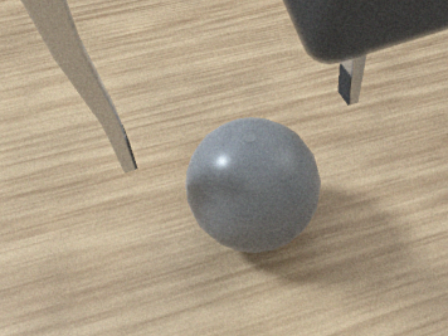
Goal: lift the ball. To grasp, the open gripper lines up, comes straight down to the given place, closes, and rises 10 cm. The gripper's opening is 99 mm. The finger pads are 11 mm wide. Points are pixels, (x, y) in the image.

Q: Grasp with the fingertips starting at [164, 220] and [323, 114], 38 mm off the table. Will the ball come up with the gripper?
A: Yes.
